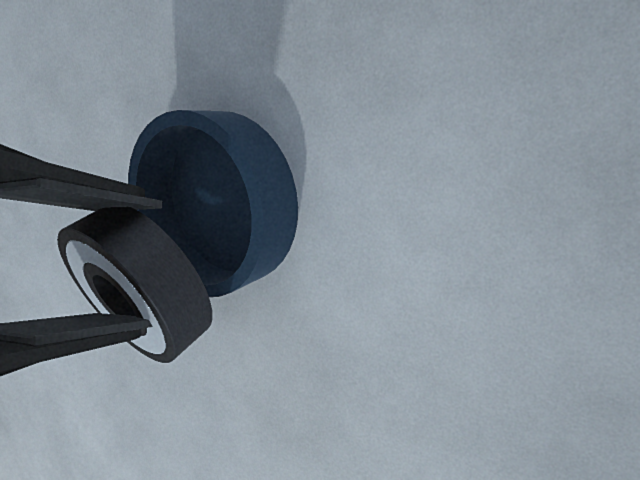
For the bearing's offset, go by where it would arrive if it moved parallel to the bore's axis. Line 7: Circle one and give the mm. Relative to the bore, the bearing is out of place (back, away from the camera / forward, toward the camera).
Back, away from the camera, 12.7 mm
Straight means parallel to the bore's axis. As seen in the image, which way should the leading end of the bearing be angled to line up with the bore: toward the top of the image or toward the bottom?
bottom
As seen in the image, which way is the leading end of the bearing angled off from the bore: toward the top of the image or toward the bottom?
top
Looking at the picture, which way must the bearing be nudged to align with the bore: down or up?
Up
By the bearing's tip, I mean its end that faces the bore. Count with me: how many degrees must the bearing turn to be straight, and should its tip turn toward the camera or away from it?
11.5 degrees, away from the camera.
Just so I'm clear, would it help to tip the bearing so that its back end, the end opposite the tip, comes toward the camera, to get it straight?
Yes
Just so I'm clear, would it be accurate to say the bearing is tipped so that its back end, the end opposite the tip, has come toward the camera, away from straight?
No
